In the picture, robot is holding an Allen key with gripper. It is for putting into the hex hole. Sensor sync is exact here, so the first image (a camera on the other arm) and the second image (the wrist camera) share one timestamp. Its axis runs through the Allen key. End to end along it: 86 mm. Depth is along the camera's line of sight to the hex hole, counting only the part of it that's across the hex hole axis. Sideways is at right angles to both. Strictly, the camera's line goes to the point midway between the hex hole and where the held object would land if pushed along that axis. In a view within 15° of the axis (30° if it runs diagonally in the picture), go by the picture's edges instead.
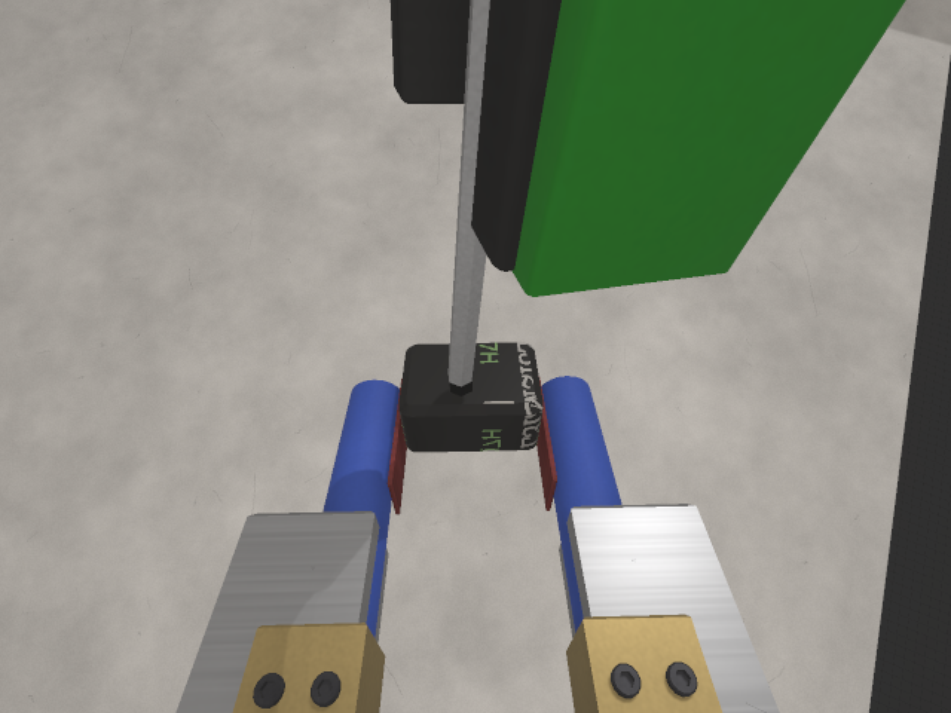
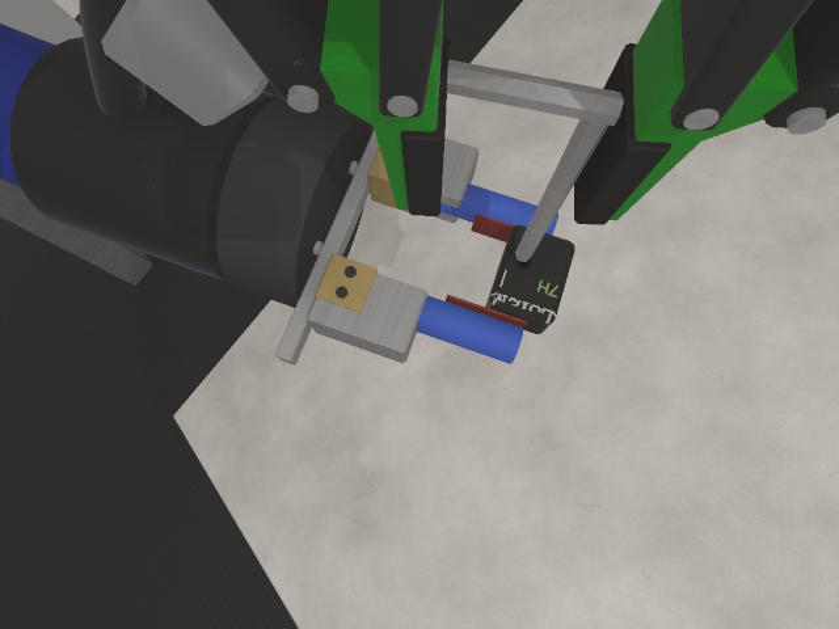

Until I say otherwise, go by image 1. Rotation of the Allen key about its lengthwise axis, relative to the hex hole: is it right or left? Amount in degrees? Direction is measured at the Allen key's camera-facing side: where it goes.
Right, 5.9°
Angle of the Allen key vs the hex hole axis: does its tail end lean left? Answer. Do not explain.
No
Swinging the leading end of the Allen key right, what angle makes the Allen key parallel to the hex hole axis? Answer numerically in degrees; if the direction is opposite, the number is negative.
5.0
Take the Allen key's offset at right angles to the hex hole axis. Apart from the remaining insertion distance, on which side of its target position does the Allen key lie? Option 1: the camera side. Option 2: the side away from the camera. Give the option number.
1
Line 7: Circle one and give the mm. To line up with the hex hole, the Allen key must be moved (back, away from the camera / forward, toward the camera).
Back, away from the camera, 1.3 mm
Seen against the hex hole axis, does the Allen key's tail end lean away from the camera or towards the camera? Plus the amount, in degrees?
Towards, 0.9°
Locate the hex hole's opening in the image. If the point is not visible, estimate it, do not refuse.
(461, 386)
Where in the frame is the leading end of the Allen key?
(459, 378)
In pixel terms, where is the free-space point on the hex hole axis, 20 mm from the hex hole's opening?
(458, 319)
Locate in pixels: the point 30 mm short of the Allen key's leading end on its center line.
(469, 262)
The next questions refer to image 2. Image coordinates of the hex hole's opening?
(523, 261)
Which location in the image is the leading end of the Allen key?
(522, 255)
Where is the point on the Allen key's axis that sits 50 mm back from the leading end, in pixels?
(558, 189)
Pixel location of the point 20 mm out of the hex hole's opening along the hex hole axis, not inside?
(537, 236)
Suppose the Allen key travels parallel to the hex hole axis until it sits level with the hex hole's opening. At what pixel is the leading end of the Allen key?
(520, 259)
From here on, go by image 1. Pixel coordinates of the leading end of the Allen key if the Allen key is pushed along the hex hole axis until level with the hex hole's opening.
(460, 390)
